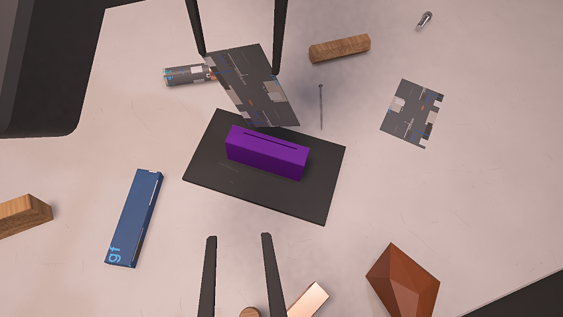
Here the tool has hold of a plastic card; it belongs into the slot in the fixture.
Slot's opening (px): (269, 140)
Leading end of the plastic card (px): (274, 126)
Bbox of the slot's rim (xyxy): [244, 132, 295, 149]
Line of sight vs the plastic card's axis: 50 degrees
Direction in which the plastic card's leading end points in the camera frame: [0.40, 0.55, 0.73]
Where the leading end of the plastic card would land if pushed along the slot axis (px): (273, 136)
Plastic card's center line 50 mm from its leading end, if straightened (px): (277, 91)

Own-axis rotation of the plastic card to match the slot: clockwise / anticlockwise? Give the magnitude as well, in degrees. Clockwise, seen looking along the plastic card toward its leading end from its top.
0 degrees

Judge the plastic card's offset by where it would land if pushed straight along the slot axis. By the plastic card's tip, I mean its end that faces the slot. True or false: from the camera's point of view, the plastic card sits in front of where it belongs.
False

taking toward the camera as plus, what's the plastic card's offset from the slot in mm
-5.1 mm

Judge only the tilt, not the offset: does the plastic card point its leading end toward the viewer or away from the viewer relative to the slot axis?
Toward

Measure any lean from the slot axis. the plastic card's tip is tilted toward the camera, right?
yes

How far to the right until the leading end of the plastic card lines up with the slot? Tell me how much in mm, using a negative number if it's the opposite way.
-3.3

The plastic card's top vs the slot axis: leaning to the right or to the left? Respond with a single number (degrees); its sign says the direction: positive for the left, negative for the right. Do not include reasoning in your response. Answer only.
26

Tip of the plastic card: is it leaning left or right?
Right.
